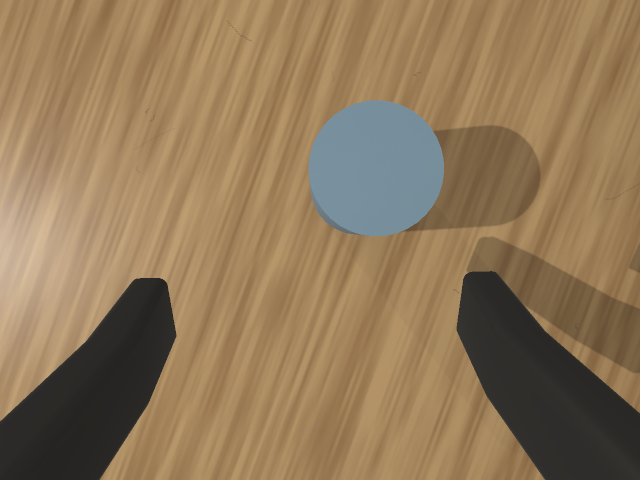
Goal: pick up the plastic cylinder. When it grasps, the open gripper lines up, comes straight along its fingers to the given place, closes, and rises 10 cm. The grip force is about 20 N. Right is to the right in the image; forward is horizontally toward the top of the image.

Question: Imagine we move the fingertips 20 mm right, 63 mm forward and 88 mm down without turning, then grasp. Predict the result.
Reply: It's held firmly, and lifts cleanly.

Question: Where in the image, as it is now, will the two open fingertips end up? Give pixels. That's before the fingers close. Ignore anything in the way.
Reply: [271, 139] and [445, 136]

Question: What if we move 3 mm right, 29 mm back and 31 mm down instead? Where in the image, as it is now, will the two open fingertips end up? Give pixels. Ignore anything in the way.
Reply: [209, 380] and [441, 375]

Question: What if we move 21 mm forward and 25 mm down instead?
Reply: [194, 233] and [437, 229]

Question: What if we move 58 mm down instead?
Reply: [215, 286] and [415, 282]

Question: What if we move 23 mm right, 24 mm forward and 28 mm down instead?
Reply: [265, 223] and [502, 219]

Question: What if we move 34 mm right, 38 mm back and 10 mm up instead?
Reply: [294, 465] and [601, 457]

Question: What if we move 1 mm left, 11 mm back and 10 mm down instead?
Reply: [180, 341] and [448, 335]

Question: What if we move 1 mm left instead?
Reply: [168, 310] and [456, 304]
